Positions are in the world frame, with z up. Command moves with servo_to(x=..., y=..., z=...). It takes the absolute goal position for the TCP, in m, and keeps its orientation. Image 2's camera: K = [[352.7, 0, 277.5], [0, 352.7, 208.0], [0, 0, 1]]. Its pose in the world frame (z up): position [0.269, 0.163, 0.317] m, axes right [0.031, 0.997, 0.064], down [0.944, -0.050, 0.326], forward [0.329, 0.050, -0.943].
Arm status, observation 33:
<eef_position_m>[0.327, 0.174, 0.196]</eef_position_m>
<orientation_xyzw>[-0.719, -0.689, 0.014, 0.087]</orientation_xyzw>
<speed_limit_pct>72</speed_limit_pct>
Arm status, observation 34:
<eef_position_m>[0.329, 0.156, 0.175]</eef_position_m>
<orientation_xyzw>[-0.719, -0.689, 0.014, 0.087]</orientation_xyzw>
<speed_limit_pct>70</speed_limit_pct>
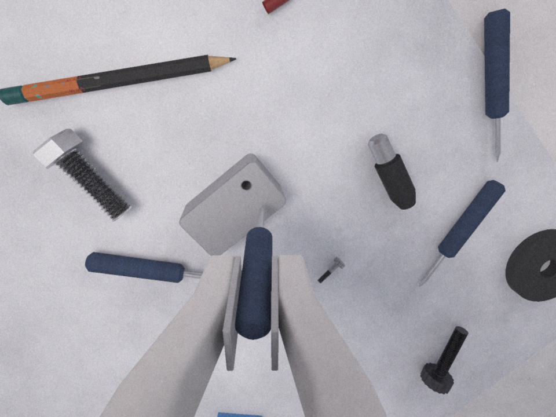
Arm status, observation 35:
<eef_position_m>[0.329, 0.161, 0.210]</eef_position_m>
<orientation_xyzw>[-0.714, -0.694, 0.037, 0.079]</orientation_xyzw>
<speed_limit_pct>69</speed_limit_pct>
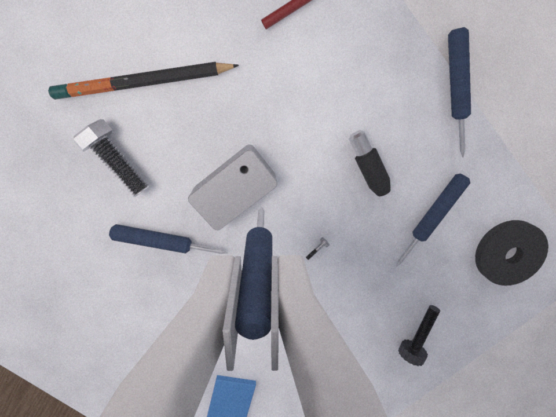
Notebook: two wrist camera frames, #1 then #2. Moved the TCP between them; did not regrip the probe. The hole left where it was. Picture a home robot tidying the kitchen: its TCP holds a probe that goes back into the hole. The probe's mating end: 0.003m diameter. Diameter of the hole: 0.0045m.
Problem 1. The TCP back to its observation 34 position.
servo_to(x=0.329, y=0.156, z=0.175)
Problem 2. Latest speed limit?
69%
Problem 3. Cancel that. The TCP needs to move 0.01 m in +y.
servo_to(x=0.329, y=0.171, z=0.210)
